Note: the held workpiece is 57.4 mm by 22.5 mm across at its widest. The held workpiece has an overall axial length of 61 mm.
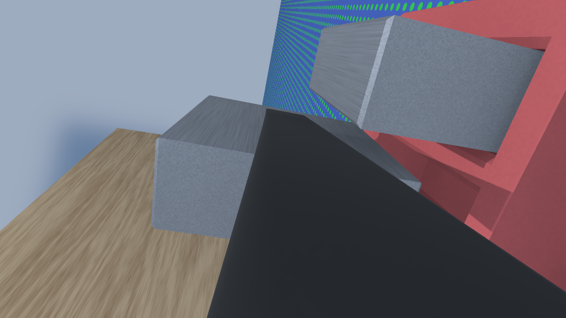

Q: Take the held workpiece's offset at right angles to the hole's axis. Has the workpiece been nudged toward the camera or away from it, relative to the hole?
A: Toward it

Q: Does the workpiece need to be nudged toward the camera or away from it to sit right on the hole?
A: Away from it

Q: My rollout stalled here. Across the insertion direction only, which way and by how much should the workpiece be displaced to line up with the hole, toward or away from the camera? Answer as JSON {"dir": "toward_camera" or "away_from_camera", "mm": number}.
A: {"dir": "away_from_camera", "mm": 2}

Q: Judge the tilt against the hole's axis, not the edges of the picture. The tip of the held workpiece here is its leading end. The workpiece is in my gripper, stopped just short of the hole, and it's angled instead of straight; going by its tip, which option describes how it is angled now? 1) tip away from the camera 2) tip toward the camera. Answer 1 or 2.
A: 2

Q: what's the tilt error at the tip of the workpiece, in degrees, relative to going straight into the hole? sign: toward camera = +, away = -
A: +3°

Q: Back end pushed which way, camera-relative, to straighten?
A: Toward the camera.
